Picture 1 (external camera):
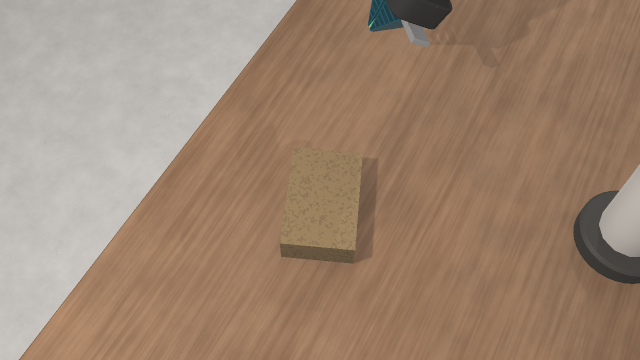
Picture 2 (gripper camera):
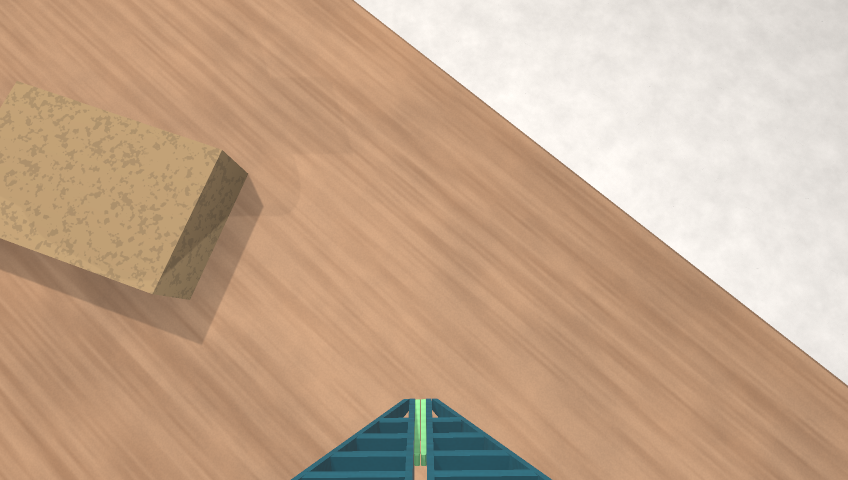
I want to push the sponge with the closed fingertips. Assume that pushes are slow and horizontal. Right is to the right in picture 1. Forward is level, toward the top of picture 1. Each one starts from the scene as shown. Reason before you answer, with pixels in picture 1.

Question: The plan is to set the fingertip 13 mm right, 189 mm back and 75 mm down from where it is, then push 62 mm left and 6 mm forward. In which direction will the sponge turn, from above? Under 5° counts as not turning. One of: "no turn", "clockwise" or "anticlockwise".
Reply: Center of mass: (322, 203)
Path: (386, 229) to (322, 223)
Looking along the push, its line passes 16 mm left of the center of mass.
Pushing on the left turns it clockwise.
Answer: clockwise

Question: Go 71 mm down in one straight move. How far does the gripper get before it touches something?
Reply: Path of the gripper's tip: (370, 28) to (365, 74)
Height above the table: 80 mm to 9 mm
Nothing is in the way.
Answer: All the way

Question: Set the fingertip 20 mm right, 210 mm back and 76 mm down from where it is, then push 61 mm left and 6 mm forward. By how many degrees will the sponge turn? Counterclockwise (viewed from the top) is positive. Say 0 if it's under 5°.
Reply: Center of mass: (322, 203)
Path: (394, 249) to (329, 243)
Looking along the push, its line passes 36 mm left of the center of mass.
Pushing on the left turns it clockwise.
Answer: -17

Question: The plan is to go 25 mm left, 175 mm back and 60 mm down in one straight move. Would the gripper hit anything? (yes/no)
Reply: Path of the gripper's tip: (370, 28) to (346, 209)
Height above the table: 80 mm to 20 mm
After 155 mm, a finger hits the sponge at (353, 180).
Answer: yes

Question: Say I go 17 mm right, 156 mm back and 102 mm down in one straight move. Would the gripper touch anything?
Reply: Path of the gripper's tip: (370, 28) to (386, 212)
Height above the table: 80 mm to -22 mm
After 147 mm, a finger hits the table at (385, 175).
Answer: Yes.

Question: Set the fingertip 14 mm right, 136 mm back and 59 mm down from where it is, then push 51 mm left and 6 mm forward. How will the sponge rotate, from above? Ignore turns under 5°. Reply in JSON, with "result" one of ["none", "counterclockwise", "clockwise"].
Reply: Center of mass: (322, 203)
Path: (385, 174) to (333, 168)
Looking along the push, its line passes 37 mm right of the center of mass.
Pushing on the right turns it counterclockwise.
Answer: {"result": "counterclockwise"}
